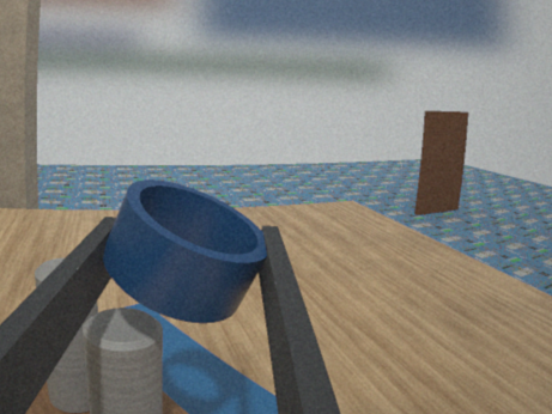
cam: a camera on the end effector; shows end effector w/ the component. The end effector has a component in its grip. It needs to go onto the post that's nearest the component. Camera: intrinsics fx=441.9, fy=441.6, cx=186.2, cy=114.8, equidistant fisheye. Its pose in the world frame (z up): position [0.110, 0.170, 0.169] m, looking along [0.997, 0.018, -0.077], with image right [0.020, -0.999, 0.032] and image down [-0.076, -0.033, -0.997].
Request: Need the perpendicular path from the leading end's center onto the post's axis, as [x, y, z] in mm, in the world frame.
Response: [-1.1, 15.1, 0.0]
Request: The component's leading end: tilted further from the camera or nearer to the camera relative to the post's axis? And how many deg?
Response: Further, 8 degrees
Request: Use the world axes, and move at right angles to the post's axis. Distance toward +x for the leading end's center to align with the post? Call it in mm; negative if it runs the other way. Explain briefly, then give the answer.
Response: Move to the right ≈ -15.1 mm, along [0.10, -0.99, 0.00]
Move further from the camera ≈ 0.4 mm, along [0.99, 0.10, 0.00]
x: -15.1 × 0.1 + 0.4 × 0.99 = -1.1 mm
So: -1.1
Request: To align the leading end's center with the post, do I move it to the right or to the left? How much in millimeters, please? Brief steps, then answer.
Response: Leading end at [172, 275], post at [122, 323]
Gap along the axis ≈ 17.7 mm
Pushed straight on, it lands at [171, 325]
Its miss has a component of 48.8 px to the right
Scale that way ≈ 3.23 px/mm
Offset = 48.8 / 3.23 = 15.1 mm
So: Left, 15.1 mm
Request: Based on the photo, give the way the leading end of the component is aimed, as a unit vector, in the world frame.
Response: [0.10, 0.36, -0.93]
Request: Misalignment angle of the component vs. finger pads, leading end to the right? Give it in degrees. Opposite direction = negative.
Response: -21
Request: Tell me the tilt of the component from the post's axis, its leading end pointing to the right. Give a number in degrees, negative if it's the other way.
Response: -20
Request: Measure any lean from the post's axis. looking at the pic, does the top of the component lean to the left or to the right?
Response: right
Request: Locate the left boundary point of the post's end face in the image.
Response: [88, 322]
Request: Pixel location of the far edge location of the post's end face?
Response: [124, 307]
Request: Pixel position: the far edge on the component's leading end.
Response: [172, 241]
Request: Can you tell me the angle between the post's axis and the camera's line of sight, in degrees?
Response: 58 degrees
